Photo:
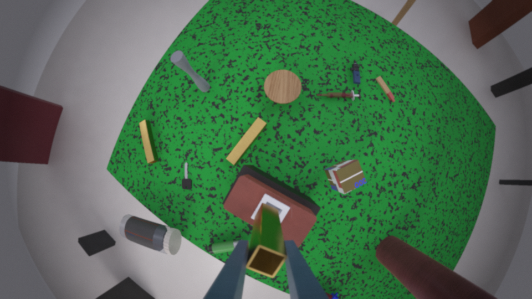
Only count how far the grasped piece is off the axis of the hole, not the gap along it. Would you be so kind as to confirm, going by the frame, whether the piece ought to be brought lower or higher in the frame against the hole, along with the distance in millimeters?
Lower, 3.1 mm

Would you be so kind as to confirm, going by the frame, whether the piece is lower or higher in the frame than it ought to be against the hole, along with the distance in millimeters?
Higher, 3.1 mm

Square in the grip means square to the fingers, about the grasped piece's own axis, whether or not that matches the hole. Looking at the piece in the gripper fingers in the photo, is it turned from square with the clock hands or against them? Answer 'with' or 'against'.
with

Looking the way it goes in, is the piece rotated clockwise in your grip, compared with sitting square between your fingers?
Yes

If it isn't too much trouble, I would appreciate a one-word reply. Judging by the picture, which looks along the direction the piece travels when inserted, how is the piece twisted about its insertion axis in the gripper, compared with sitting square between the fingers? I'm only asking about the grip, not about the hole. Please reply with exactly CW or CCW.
CW

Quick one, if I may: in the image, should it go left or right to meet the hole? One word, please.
right

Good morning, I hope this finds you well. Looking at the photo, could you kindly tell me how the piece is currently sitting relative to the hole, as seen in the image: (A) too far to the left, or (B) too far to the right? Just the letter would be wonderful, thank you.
A

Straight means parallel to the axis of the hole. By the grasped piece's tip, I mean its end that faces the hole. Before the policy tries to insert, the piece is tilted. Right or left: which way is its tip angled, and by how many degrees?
Left, 3.3 degrees

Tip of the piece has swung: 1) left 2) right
1

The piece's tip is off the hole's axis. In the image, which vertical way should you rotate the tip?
Down

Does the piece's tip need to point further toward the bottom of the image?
Yes
